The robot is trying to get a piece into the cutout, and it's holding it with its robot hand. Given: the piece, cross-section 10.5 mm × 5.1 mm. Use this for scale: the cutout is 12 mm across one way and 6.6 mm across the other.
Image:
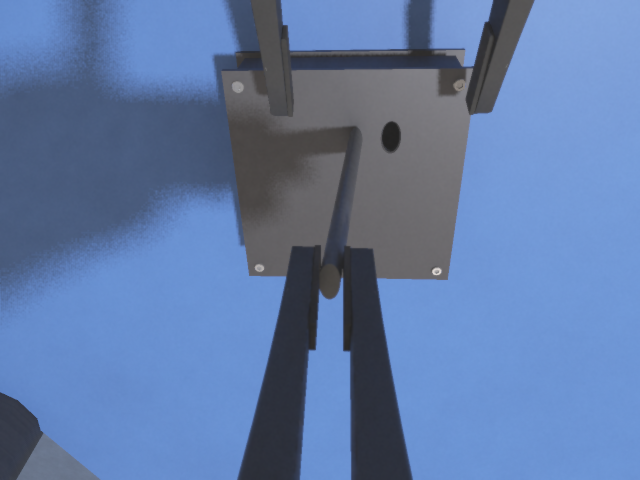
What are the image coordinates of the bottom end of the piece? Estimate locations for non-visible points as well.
(355, 140)
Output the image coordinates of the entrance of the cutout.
(390, 137)
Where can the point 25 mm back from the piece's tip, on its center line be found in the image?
(350, 168)
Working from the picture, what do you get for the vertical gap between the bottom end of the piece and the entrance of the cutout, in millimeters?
1.9
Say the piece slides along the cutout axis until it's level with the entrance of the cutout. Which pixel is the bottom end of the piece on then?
(355, 138)
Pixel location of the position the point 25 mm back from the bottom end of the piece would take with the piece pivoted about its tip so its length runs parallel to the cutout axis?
(354, 170)
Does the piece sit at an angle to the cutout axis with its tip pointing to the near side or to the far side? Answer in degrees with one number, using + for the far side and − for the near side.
1
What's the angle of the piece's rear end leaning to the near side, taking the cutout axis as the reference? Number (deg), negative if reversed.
1
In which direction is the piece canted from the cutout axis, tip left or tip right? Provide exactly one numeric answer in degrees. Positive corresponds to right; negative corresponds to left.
3
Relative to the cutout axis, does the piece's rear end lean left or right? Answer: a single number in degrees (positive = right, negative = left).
-3
